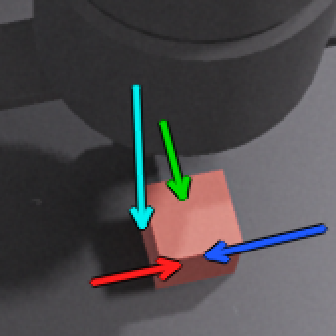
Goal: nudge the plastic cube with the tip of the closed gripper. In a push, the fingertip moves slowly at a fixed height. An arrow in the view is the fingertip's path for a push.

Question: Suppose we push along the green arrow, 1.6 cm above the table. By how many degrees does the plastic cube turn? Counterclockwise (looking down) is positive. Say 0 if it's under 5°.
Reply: 0

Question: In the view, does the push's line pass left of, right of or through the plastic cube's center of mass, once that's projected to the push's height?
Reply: Through it

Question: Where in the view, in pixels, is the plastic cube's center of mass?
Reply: [188, 230]

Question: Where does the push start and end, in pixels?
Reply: From [163, 123] to [182, 196]
